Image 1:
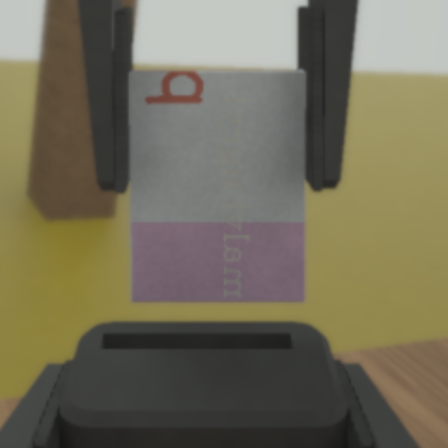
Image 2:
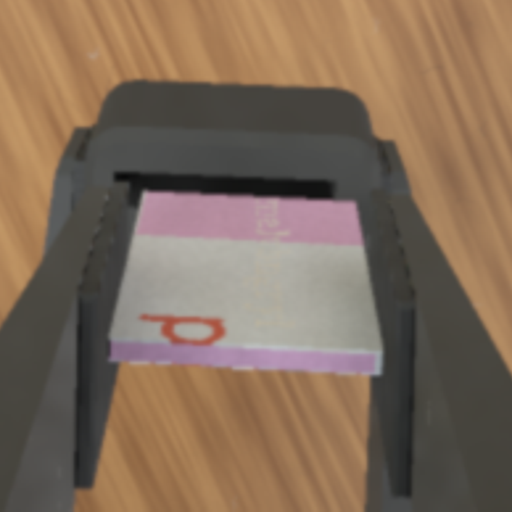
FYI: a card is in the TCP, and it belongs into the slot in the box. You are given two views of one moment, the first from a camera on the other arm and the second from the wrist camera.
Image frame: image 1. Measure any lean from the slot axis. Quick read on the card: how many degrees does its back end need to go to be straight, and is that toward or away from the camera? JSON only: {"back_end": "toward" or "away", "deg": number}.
{"back_end": "toward", "deg": 4}
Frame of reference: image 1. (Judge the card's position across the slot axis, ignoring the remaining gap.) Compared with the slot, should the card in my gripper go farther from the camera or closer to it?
It should go closer to the camera.
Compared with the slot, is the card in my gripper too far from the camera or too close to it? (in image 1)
It's too far from the camera.
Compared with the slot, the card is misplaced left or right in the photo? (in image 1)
Right
